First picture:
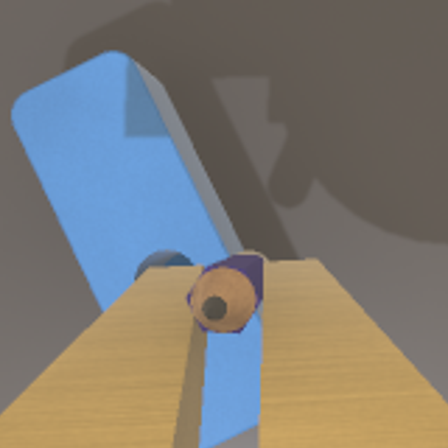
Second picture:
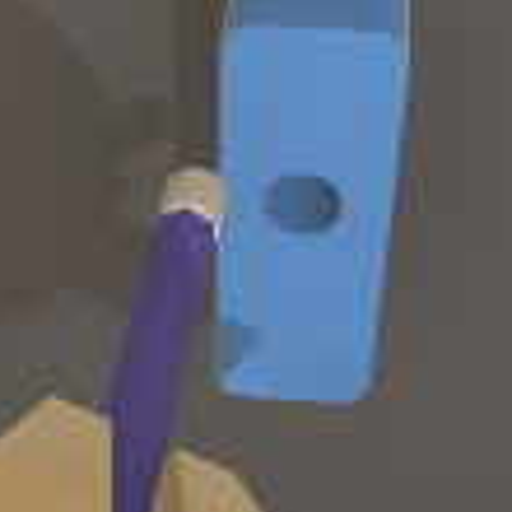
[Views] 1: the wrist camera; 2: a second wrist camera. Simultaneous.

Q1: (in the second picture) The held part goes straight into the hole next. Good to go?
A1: Not yet. Tilt the held part's back end 3° to the right and 4° further from the camera, pivoting on its leading end. Shift the held part 14.9 mm to the right and 4.9 mm further from the camera. Then guide it straight in.
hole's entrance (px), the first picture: (166, 282)
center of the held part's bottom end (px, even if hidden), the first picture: (249, 274)
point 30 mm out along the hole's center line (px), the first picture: (130, 283)
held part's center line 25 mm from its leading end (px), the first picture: (243, 280)
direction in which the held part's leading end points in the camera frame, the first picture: [-0.05, 0.04, 1.00]
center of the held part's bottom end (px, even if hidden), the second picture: (197, 188)
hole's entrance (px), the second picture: (302, 204)
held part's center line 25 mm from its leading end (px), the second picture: (166, 307)
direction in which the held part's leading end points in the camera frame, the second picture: [0.12, -0.67, 0.73]
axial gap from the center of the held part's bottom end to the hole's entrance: 4.6 mm
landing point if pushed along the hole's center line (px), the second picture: (201, 167)
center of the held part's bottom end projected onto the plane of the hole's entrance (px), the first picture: (252, 274)
